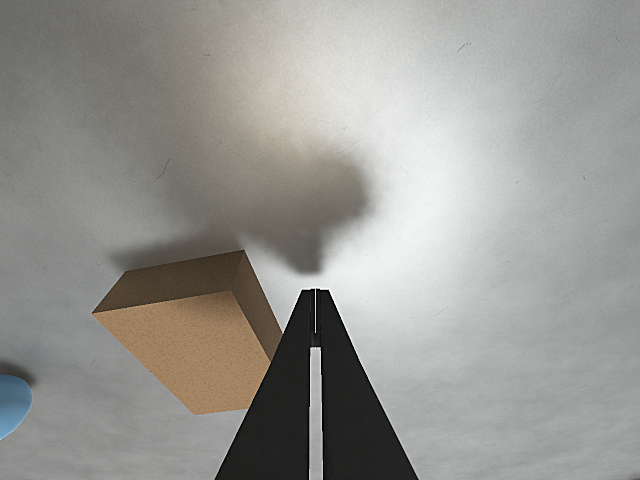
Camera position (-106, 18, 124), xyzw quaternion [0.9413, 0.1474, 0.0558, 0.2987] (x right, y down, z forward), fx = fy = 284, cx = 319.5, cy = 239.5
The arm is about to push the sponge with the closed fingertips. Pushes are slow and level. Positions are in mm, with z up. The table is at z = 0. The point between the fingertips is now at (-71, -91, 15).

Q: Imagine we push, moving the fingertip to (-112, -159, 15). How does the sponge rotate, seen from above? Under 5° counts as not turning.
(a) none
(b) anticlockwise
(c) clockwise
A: c
